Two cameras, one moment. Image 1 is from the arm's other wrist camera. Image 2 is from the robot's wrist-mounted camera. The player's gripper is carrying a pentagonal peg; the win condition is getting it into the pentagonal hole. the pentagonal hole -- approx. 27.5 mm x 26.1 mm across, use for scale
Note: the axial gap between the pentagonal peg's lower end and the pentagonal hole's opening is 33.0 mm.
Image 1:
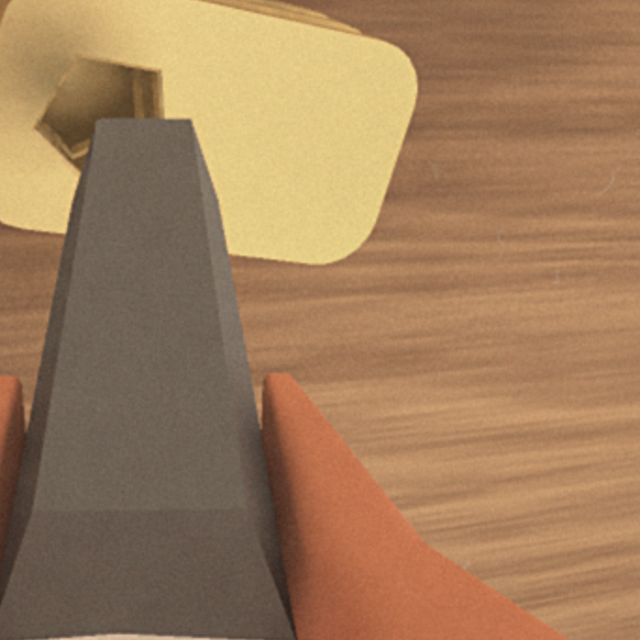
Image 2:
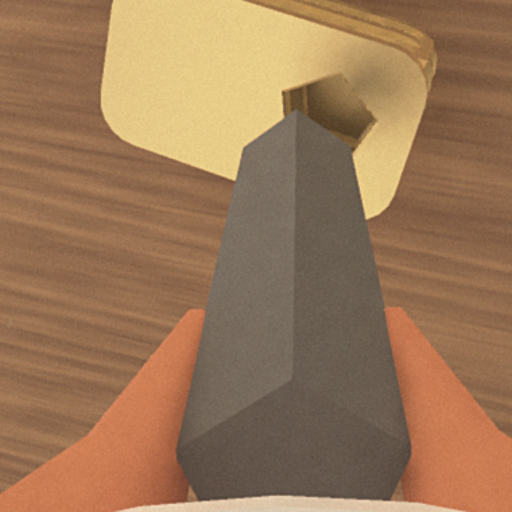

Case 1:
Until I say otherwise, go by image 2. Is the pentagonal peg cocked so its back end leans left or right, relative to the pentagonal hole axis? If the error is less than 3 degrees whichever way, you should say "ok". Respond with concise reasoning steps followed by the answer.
Tip at (297, 163)
50 mm back along its center line: (296, 272)
If it were straight, that would be at (220, 270)
The difference has a component of 73.1 px right
At about 5.69 px/mm, that's 73.1 / 5.69 = 12.8 mm
Its back end leans asin(12.8 / 50) = 15° that way, so its tip points left
Final answer: right

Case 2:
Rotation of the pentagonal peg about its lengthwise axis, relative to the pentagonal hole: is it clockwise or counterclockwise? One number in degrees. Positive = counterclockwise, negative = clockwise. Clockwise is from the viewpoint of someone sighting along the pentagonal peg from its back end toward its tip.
15

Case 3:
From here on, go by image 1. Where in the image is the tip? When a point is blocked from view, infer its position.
(145, 178)

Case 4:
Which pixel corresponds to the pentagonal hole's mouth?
(105, 119)

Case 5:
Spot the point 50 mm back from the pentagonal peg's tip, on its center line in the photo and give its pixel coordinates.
(143, 331)

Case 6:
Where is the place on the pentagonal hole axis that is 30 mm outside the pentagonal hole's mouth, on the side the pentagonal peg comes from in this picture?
(142, 169)

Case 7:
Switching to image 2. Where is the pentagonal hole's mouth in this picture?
(325, 121)

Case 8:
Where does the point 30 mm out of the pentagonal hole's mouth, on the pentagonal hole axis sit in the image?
(298, 159)

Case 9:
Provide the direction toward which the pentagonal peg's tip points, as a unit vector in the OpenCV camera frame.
[-0.01, -0.35, 0.94]

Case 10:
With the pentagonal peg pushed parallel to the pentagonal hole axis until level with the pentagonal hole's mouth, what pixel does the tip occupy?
(327, 120)

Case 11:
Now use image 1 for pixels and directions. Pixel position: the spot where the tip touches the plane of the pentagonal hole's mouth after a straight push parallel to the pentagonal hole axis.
(104, 121)
